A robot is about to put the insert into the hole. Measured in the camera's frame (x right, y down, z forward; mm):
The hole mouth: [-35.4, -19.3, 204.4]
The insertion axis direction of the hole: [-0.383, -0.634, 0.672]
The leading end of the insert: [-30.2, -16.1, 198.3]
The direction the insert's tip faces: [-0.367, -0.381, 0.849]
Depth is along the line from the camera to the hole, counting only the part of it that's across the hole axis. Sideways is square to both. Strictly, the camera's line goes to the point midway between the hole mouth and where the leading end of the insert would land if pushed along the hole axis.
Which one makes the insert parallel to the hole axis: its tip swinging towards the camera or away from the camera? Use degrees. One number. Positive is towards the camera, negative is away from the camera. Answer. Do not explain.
17

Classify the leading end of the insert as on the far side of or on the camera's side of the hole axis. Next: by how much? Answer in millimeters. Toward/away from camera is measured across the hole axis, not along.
camera's side, 1.2 mm

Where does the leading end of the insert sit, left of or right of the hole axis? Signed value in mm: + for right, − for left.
2.6
